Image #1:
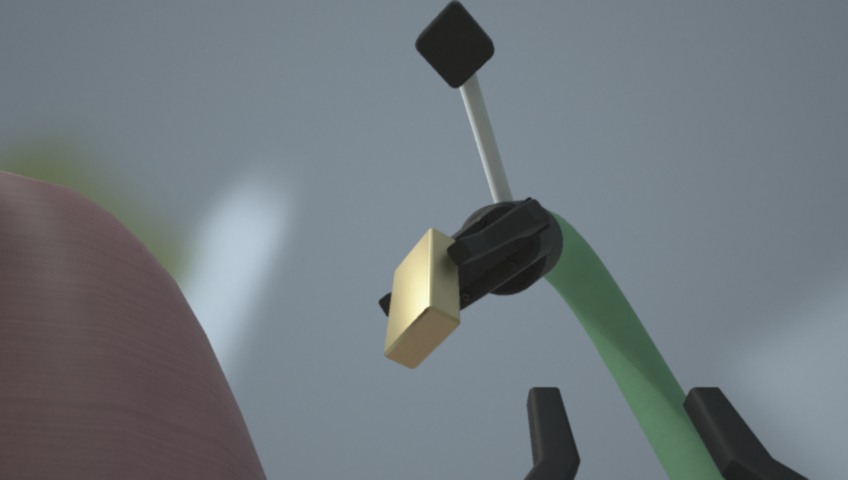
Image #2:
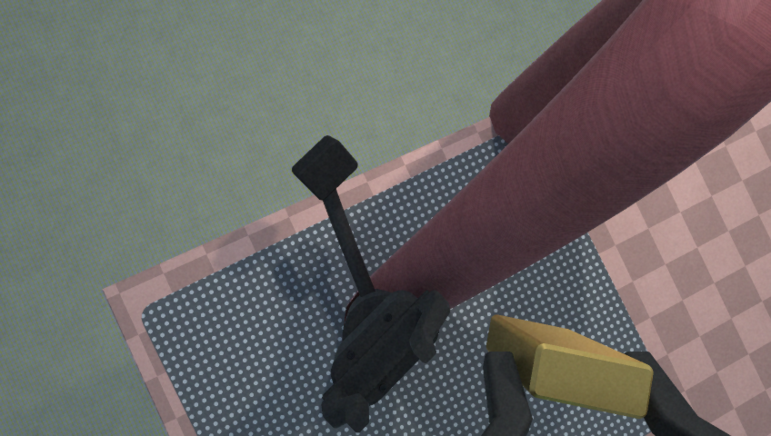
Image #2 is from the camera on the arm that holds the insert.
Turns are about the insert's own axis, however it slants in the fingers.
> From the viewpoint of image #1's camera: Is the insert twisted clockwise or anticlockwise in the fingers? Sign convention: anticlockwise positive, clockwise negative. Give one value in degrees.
11
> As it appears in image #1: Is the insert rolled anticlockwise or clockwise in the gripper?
Anticlockwise
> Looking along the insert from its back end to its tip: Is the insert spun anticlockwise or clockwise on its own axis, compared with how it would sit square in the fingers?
Clockwise
